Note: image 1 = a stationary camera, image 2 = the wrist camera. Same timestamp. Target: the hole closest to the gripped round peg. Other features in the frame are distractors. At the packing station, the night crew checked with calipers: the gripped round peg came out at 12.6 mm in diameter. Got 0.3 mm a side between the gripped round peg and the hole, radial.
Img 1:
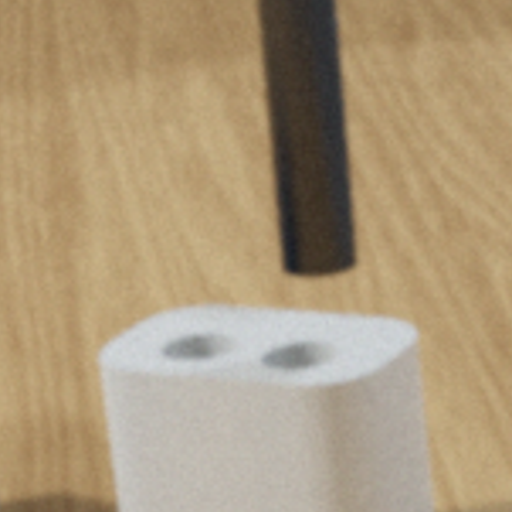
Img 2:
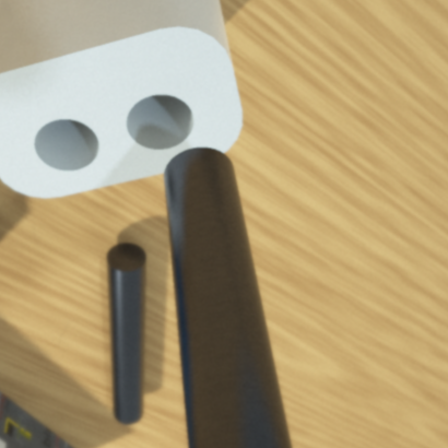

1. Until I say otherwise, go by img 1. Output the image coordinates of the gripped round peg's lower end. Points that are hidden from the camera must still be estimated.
x=319, y=264
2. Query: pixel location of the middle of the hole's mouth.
x=301, y=355
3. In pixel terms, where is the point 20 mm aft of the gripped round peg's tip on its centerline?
x=309, y=145
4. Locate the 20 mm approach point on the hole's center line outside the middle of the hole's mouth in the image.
x=288, y=238
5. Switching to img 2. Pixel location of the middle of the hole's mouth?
x=160, y=122
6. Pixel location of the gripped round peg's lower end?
x=198, y=175
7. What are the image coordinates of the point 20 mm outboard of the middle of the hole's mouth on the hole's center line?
x=163, y=190
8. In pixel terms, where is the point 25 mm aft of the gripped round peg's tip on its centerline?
x=214, y=280
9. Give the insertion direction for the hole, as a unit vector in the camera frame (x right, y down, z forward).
[0.03, -0.69, 0.72]
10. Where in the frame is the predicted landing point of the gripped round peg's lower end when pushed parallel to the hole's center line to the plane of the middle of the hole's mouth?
x=192, y=121
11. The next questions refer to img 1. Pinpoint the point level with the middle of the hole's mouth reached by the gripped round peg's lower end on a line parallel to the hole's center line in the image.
x=330, y=361
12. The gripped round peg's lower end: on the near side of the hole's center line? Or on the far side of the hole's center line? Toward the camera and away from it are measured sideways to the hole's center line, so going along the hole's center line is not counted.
Near side
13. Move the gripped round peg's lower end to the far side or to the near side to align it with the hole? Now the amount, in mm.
4.4 mm to the far side
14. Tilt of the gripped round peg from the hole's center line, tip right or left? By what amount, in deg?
1 deg left
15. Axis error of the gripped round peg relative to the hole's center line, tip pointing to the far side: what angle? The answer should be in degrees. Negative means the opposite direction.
+1
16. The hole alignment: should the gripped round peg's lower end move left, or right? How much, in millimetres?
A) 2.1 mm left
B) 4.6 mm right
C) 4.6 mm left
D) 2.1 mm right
C
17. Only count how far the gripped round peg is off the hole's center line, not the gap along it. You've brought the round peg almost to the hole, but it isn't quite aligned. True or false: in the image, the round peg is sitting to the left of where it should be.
False
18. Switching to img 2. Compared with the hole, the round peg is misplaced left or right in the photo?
Right
